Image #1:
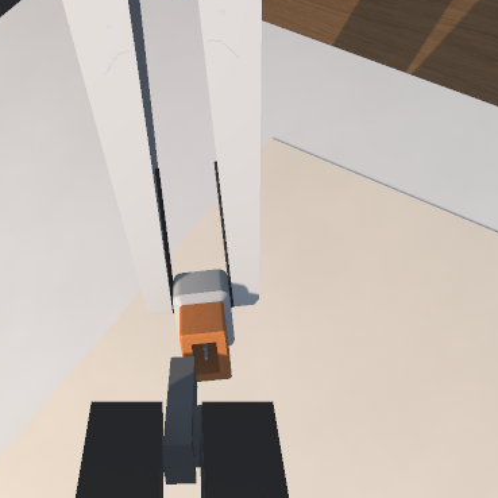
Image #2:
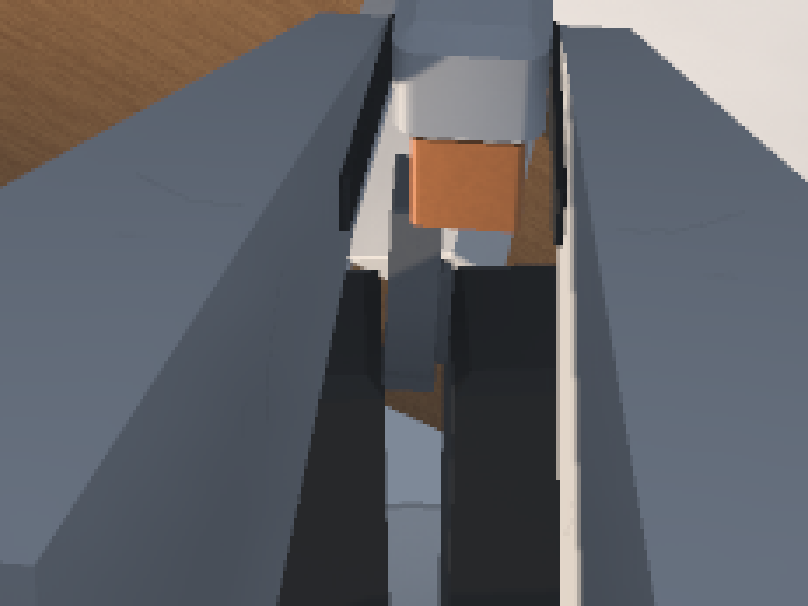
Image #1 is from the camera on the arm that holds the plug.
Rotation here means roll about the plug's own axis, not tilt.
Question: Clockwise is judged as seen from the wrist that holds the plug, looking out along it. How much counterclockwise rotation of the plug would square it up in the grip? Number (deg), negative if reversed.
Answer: -5

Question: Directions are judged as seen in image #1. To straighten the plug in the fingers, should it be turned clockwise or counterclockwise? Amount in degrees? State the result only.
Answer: Clockwise, 5°

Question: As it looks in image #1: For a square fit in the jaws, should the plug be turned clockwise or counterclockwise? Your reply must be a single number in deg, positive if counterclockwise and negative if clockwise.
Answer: -5
